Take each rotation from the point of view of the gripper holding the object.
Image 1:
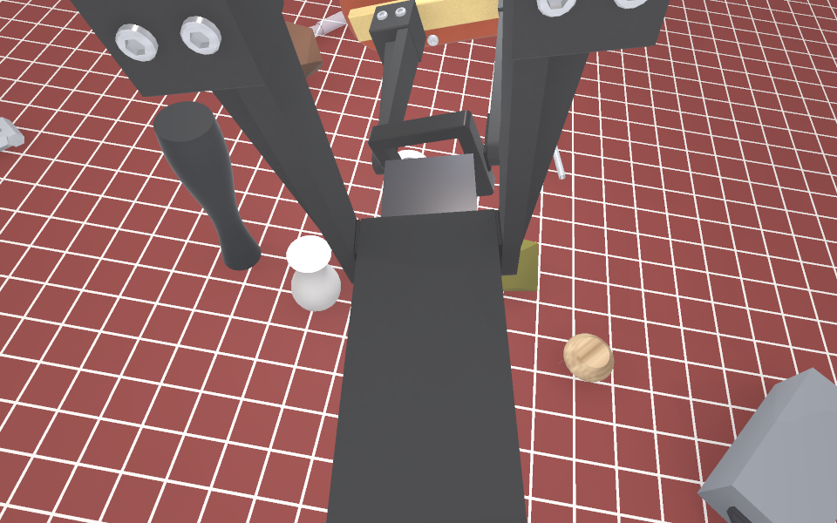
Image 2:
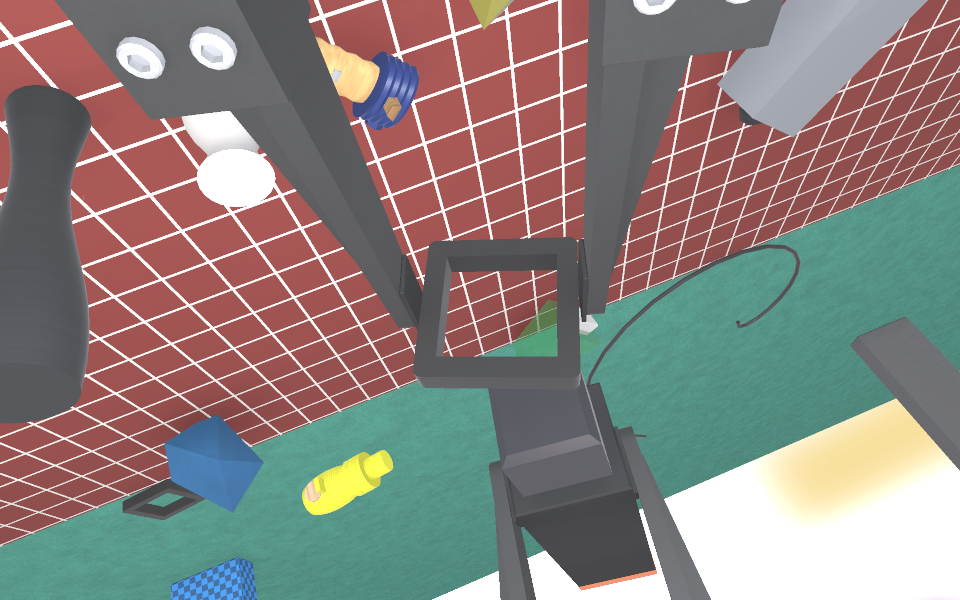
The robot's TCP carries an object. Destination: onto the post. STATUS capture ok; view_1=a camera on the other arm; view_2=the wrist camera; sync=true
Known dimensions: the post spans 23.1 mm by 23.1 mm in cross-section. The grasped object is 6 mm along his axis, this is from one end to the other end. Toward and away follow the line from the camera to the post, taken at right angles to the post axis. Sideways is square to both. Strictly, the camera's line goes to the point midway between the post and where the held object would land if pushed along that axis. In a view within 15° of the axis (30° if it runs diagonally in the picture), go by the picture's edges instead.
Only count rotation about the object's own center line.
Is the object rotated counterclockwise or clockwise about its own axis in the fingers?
clockwise
